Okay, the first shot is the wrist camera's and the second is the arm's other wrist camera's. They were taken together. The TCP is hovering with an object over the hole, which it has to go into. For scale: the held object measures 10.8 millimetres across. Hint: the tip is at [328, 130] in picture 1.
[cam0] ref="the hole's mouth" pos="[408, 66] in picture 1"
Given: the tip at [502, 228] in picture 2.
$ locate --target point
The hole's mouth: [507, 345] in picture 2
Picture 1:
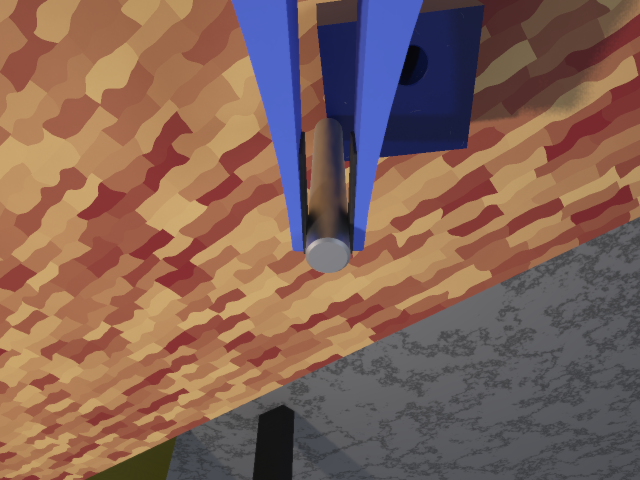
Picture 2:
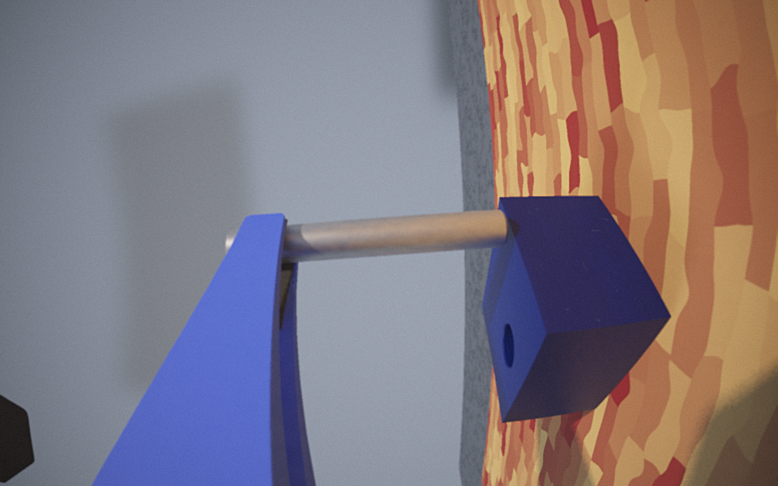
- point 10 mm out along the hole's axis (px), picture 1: [413, 75]
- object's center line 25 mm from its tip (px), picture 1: [328, 158]
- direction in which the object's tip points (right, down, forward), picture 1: [0.02, -0.59, 0.81]
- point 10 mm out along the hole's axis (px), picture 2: [477, 348]
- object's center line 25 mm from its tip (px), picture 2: [416, 234]
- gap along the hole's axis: 2.5 mm
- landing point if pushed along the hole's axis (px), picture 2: [511, 227]
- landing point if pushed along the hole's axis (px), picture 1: [328, 127]
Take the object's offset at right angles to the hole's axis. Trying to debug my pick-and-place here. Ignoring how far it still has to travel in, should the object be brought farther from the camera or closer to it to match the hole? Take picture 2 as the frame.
Farther
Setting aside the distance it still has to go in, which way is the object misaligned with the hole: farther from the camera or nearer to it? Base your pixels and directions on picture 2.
Nearer
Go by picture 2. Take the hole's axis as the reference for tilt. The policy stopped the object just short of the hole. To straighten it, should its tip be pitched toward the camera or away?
Its tip should be pitched toward the camera.
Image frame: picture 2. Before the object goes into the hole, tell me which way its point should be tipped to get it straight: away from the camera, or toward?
Toward
